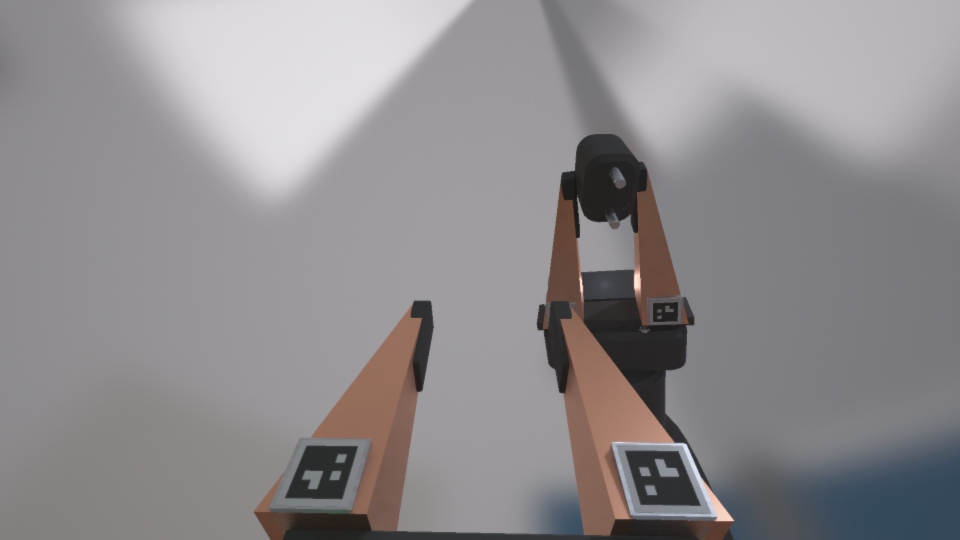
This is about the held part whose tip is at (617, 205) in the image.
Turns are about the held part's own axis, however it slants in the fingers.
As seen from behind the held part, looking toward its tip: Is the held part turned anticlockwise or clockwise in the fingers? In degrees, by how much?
9° anticlockwise
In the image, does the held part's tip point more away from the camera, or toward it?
toward
